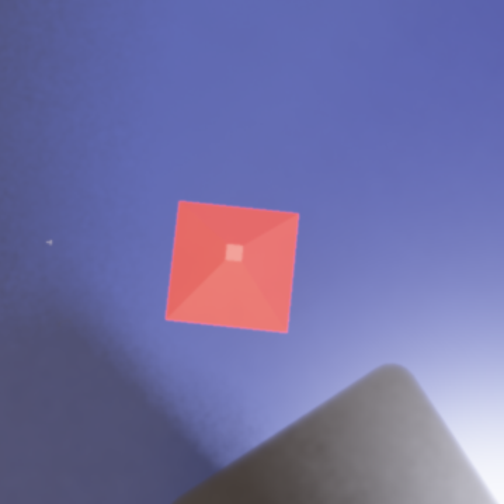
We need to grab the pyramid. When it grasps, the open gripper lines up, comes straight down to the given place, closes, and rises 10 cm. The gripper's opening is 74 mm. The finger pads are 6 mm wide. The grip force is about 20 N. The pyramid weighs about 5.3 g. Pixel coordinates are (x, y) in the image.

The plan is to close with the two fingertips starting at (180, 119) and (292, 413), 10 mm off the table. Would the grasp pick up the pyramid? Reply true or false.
false
